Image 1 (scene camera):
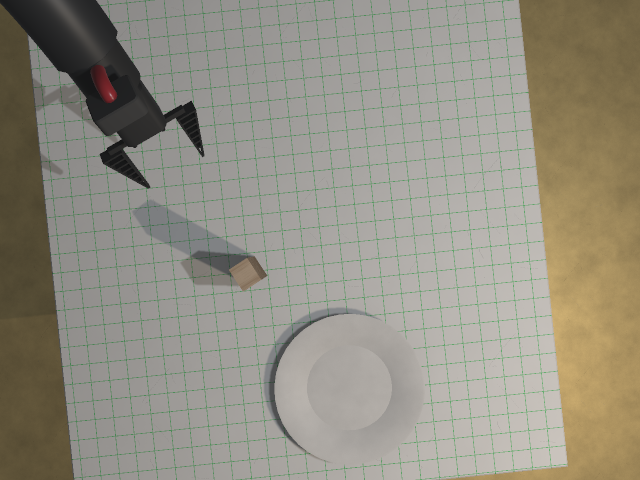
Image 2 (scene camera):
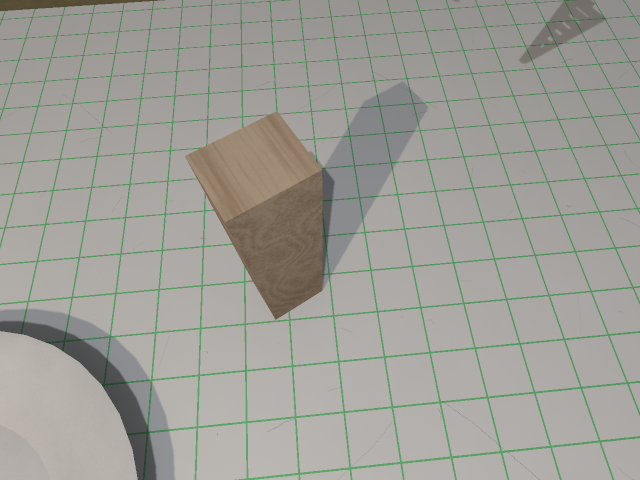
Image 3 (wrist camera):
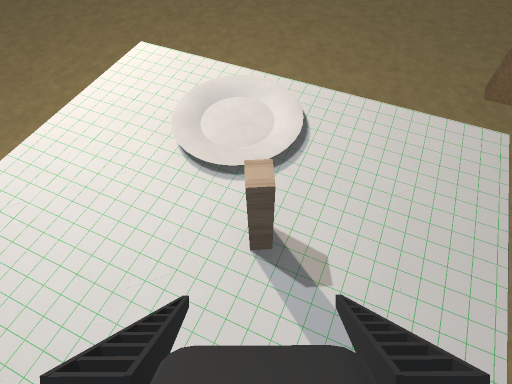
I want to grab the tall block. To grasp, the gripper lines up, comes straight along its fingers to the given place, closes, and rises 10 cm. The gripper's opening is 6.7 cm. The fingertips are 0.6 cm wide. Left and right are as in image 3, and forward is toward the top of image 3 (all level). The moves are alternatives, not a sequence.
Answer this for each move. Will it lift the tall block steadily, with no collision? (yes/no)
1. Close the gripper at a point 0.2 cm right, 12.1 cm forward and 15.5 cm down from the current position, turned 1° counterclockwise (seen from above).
no
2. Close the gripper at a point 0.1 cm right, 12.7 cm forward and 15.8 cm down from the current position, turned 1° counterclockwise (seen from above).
yes
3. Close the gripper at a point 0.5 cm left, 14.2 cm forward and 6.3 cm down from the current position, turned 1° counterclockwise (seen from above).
no
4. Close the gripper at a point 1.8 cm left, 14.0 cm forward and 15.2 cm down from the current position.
yes
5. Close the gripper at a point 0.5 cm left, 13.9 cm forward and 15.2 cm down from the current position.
yes
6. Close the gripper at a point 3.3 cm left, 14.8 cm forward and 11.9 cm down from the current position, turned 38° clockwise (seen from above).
no
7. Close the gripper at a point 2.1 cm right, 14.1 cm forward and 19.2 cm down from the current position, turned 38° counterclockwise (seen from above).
no
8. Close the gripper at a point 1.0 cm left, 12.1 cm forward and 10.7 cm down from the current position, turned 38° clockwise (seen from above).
no
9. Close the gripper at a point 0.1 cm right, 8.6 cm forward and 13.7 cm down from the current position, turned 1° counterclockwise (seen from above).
no
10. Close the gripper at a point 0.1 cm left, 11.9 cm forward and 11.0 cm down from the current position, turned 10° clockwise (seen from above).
no
